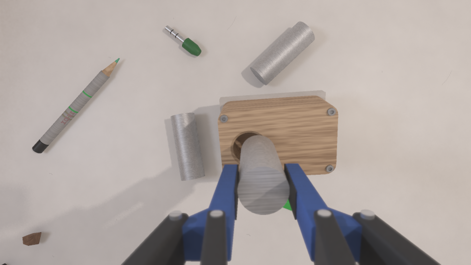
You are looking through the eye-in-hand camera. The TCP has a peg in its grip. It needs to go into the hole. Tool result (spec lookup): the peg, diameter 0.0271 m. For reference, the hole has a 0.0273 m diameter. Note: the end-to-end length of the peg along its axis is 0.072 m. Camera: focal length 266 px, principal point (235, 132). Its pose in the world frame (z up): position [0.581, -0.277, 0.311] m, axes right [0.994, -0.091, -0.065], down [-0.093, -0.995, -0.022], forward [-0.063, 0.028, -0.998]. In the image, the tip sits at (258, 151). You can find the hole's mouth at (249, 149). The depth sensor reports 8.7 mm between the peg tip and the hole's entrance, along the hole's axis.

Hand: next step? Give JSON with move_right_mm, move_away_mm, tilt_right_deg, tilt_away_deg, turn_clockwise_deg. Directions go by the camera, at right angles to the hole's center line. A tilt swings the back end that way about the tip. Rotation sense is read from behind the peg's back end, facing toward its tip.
{"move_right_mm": -6.7, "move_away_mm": 0.5, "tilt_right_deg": 0, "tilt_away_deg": 5, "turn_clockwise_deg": 0}

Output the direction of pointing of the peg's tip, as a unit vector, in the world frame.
[0.00, 0.23, -0.97]

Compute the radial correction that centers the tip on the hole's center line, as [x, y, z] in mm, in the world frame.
[-6.8, -0.2, -0.2]

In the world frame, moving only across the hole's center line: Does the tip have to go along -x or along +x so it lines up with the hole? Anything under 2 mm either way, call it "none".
-x

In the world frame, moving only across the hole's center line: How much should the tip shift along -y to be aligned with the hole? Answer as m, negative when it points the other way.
0.000
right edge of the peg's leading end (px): (275, 150)
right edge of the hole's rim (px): (266, 148)
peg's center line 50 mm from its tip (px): (261, 175)
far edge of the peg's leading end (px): (259, 168)
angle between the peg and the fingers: 0 deg
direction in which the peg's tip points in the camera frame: [0.05, -0.21, 0.98]
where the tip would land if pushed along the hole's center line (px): (257, 148)
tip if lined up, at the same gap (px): (249, 153)
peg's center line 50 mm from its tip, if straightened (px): (261, 182)
